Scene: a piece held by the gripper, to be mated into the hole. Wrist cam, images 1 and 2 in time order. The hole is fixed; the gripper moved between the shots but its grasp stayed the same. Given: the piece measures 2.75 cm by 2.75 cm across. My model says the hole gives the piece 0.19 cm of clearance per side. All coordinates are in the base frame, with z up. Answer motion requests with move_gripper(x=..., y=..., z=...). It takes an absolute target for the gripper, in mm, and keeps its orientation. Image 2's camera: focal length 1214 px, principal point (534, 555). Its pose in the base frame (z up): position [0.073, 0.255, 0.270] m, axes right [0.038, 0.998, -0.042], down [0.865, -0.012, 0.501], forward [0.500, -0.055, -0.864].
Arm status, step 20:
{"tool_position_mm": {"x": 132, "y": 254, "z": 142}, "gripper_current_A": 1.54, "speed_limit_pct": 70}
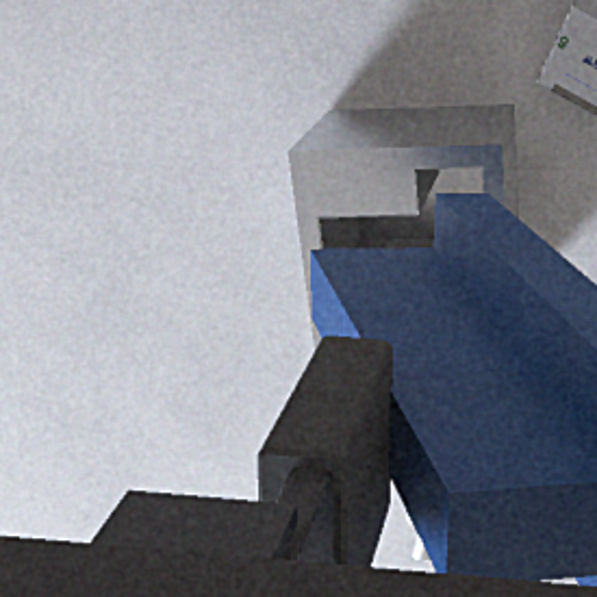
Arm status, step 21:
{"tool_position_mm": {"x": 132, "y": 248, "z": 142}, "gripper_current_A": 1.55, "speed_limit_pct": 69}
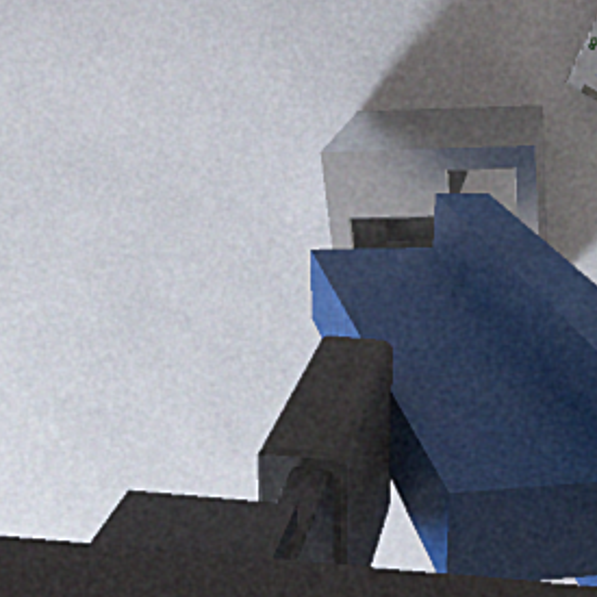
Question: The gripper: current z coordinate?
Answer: 142 mm
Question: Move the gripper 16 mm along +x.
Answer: move_gripper(x=148, y=248, z=142)
